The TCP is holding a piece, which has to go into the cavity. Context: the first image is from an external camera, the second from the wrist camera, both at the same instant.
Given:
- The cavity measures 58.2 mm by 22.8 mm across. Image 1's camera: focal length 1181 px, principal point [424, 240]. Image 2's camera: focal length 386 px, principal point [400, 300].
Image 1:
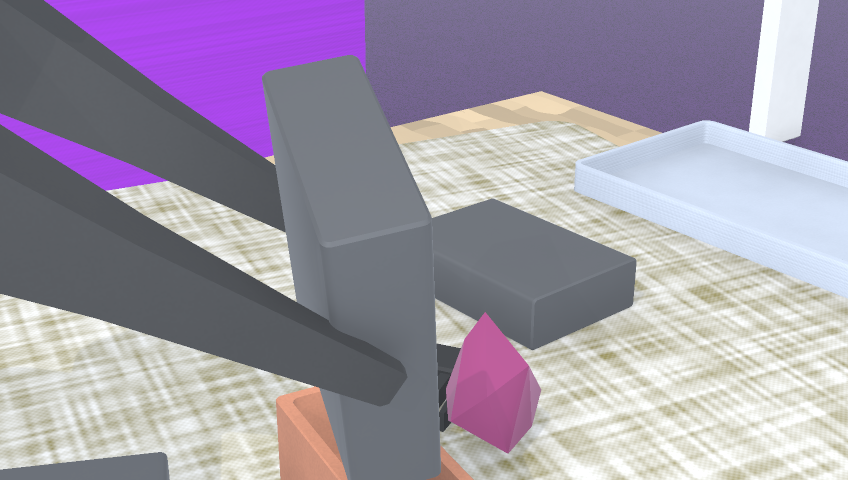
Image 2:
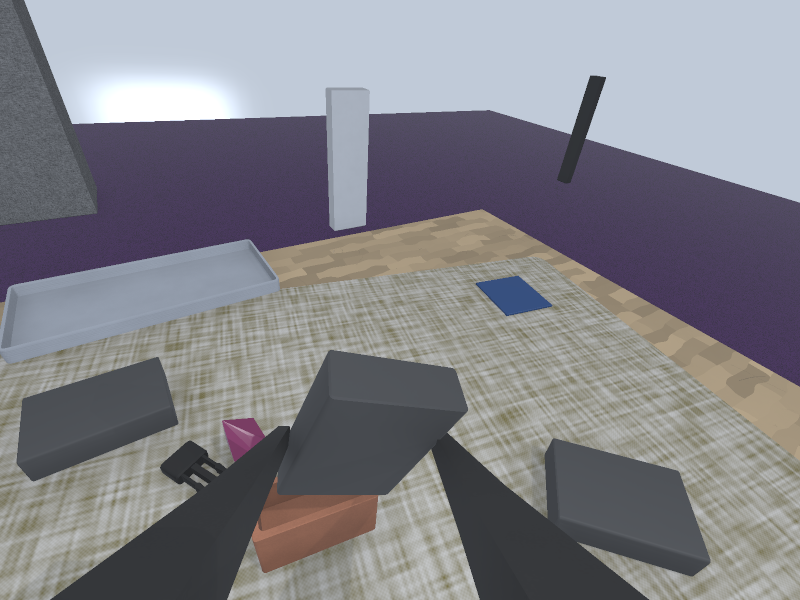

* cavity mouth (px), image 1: [372, 440]
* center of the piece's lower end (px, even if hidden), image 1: [367, 396]
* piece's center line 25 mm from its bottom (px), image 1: [360, 328]
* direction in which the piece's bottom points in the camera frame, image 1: [0.03, 0.72, 0.69]
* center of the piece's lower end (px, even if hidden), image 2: [335, 473]
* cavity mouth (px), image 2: [313, 490]
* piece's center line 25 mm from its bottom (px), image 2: [351, 450]
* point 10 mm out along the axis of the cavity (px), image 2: [312, 481]
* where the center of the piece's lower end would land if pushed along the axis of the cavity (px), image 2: [335, 495]
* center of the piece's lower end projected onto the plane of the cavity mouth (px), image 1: [368, 468]
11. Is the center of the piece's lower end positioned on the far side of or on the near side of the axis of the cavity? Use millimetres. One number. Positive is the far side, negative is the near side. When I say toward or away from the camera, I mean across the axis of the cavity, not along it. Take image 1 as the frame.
-12
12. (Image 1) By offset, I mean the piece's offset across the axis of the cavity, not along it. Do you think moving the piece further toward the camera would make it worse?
Yes
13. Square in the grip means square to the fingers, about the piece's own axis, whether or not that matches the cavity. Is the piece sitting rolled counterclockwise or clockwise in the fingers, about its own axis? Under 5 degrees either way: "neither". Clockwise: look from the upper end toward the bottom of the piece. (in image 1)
counterclockwise
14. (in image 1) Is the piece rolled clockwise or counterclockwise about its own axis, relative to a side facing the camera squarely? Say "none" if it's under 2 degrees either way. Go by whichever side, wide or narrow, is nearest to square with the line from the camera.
counterclockwise
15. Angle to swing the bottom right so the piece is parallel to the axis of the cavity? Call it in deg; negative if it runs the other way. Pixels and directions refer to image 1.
-3
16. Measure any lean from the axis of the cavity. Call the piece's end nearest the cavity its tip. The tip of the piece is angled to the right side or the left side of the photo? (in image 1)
It is angled to the right side.
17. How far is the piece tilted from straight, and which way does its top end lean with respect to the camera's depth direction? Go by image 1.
20 degrees, top end toward the camera
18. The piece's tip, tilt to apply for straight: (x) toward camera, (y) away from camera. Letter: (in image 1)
x
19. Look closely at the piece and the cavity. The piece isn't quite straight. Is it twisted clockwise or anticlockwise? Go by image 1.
clockwise
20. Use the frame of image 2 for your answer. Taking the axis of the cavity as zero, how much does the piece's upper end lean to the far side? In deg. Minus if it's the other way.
-8
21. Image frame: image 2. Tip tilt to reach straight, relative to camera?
8° toward the camera.
